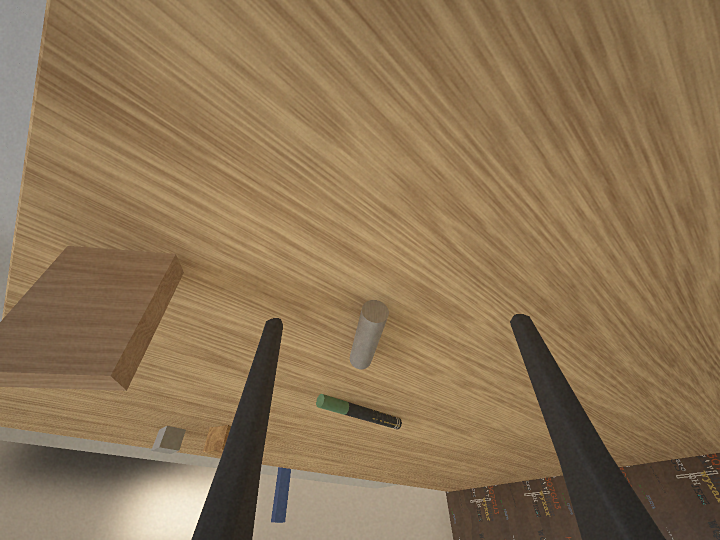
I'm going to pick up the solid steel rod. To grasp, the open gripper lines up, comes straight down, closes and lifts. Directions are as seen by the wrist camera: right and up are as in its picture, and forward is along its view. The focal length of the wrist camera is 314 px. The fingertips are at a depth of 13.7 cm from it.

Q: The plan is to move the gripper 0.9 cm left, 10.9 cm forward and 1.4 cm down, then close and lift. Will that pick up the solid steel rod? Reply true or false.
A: true

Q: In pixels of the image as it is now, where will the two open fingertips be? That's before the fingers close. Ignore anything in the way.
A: [305, 316] and [432, 314]
